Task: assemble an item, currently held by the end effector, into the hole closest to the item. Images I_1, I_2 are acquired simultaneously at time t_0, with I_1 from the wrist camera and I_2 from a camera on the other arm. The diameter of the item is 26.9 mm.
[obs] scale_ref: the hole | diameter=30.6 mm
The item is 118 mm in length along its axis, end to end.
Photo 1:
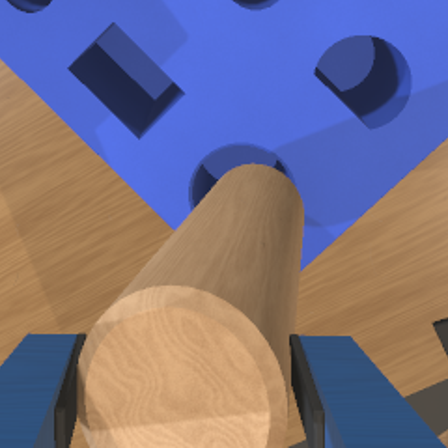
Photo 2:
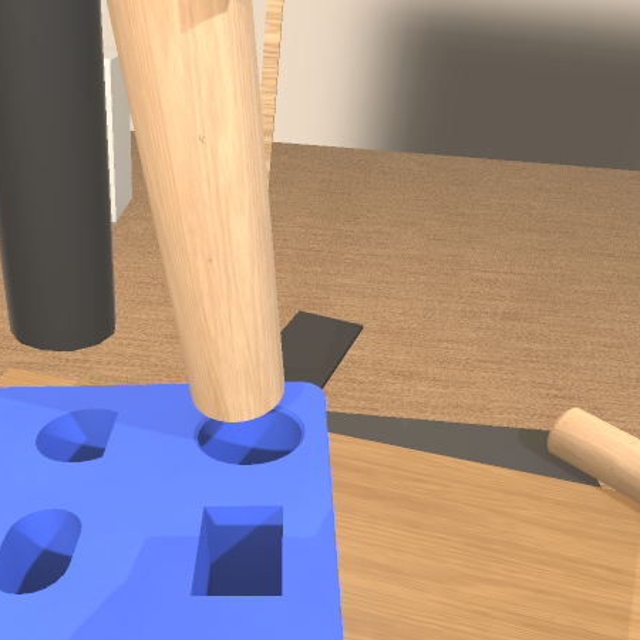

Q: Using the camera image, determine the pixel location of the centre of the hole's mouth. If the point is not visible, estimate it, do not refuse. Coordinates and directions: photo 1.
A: (242, 195)
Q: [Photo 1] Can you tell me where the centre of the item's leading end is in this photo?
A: (256, 210)
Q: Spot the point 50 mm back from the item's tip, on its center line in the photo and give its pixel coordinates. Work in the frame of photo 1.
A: (236, 257)
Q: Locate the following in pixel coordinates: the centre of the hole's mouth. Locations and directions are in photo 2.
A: (249, 431)
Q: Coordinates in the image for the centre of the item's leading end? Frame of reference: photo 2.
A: (238, 393)
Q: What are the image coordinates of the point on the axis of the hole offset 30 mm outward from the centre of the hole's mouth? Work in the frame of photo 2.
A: (243, 339)
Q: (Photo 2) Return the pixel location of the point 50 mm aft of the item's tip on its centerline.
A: (216, 242)
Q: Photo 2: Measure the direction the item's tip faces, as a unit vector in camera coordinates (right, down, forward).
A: [0.10, 0.68, 0.73]
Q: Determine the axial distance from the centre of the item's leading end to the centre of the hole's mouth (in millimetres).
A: 11.8 mm
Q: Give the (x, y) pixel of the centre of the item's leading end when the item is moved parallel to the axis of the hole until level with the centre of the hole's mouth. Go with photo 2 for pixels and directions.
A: (240, 427)
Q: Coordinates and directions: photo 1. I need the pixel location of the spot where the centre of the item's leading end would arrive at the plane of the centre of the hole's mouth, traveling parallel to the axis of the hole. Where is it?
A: (254, 195)
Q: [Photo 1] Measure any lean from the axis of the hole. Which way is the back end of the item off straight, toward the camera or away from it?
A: Toward the camera, by 11.5°.
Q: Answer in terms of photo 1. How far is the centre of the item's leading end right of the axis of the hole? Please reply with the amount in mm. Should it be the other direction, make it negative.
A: +3.6
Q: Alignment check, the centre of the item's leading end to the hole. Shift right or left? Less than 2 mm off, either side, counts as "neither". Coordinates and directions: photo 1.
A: left
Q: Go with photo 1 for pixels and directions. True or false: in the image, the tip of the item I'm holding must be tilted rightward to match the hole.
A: False
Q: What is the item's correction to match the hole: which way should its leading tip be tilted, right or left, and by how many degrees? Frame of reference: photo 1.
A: Left, 6.5 degrees
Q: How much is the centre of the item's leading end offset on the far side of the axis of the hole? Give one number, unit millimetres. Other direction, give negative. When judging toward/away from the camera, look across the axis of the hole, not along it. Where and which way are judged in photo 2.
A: +2.6
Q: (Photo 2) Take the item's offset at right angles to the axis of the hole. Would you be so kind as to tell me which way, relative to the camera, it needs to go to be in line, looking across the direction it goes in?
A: Toward the camera
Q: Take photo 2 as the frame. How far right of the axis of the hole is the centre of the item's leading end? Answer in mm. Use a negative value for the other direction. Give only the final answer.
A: -2.4
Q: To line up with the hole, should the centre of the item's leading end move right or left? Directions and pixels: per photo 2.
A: right
